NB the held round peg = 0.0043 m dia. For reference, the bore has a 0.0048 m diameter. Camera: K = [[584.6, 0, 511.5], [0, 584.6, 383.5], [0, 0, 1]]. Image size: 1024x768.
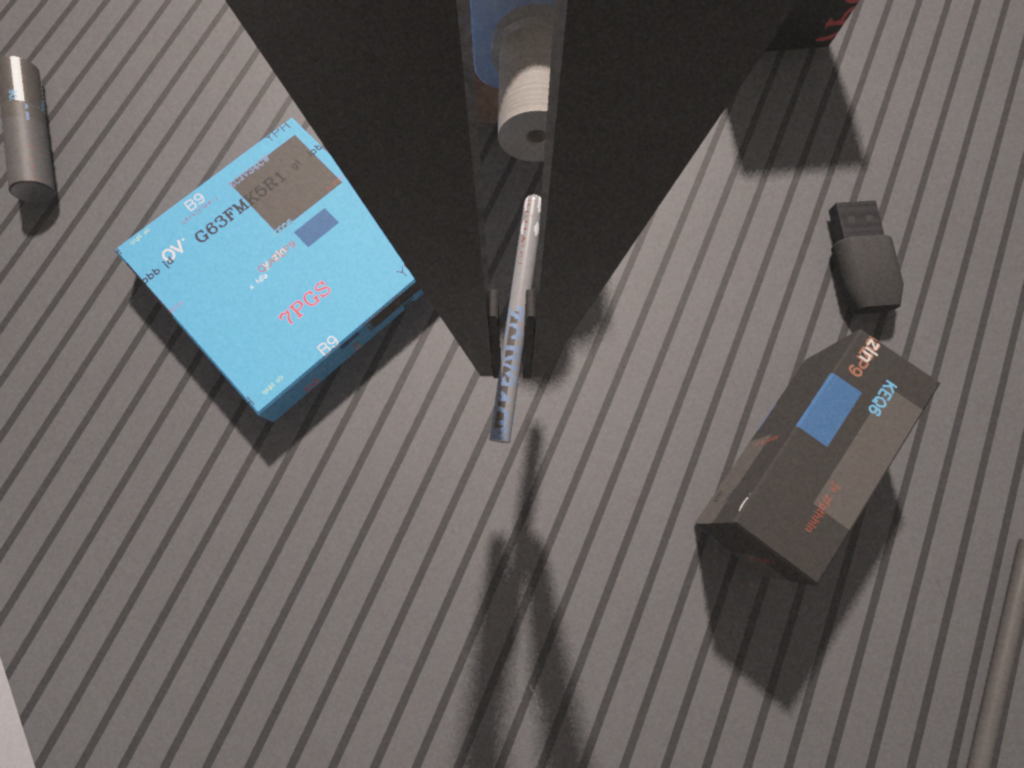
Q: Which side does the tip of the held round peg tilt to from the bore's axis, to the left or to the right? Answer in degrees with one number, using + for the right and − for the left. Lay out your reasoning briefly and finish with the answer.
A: Tip at [534, 196]
50 mm back along its center line: [503, 413]
If it were straight, that would be at [534, 415]
The difference has a component of 30.9 px to the left
At about 4.9 px/mm, that's 30.9 / 4.9 = 6.3 mm
Its tail end leans asin(6.3 / 50) = 7° that way, so its tip points to the right
Answer: 7
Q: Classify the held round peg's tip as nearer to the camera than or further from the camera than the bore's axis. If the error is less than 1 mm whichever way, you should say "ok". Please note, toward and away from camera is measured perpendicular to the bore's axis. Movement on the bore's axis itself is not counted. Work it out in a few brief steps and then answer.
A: Tip at [534, 196], bore at [536, 137]
Gap along the axis ≈ 17.3 mm
Pushed straight in, it lands at [535, 129]
Its miss has a component of 8.0 px nearer to the camera
Scale that way ≈ 2.82 px/mm
Offset = 8.0 / 2.82 = 2.8 mm
Answer: nearer
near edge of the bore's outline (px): [536, 130]
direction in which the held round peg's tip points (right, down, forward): [0.14, -0.96, 0.23]
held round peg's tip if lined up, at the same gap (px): [536, 203]
